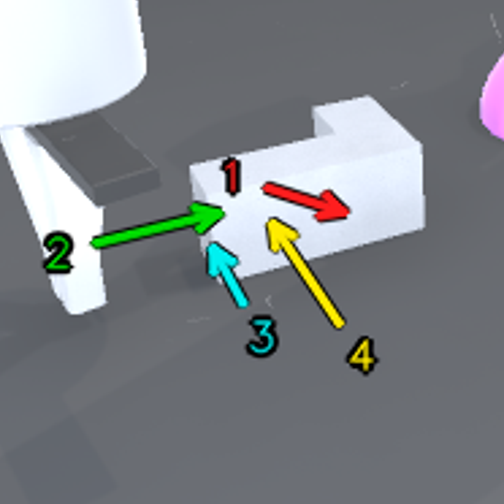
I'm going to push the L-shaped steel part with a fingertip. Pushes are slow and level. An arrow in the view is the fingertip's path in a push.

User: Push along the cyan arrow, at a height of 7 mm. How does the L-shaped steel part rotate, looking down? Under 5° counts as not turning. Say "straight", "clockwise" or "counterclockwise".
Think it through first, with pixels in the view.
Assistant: The push goes from (243, 303) to (213, 248).
In the view, it goes mostly up.
The center of mass is at (323, 186). Projected to the push's height, it's at (325, 209).
The push's line passes left of the center of mass.
Pushing up, left of the center of mass, turns it clockwise.
Answer: clockwise
